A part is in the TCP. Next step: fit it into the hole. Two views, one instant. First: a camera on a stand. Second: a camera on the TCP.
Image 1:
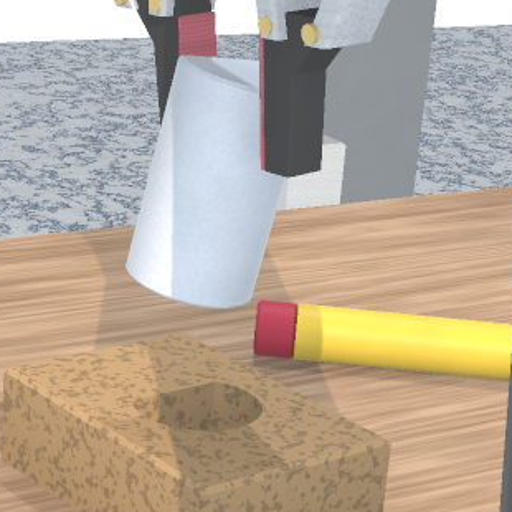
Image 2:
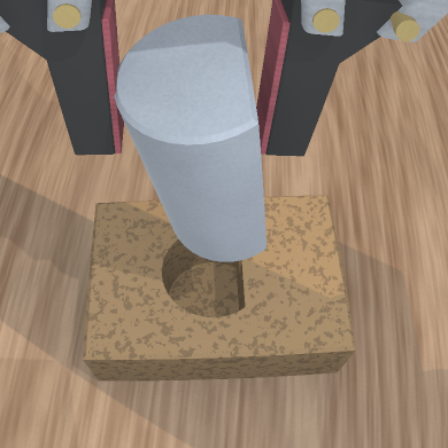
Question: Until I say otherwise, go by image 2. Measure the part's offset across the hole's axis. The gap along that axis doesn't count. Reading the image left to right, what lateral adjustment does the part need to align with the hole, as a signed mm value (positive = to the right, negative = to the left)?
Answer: -4 mm

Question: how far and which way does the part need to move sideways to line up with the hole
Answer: 4 mm left

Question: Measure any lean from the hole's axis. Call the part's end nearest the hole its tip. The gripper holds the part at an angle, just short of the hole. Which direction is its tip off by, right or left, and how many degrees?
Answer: Right, 7 degrees

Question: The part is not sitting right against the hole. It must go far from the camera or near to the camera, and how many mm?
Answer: Near to the camera, by 3 mm.

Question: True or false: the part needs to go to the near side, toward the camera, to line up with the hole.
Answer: True

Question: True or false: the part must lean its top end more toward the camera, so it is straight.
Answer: False

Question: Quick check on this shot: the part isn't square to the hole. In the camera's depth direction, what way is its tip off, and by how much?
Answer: Away from the camera, 8°

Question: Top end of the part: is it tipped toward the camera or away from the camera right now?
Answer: toward
